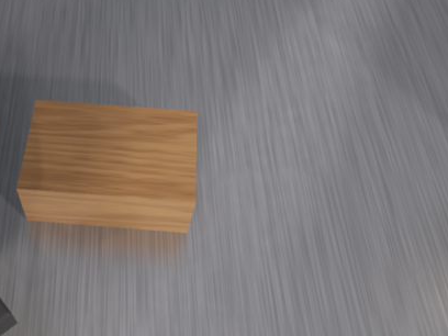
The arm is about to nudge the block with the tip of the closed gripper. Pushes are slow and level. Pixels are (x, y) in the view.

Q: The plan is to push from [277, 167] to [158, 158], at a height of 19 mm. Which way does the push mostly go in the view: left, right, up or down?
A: left

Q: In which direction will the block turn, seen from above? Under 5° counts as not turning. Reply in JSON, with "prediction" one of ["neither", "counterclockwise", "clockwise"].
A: {"prediction": "neither"}
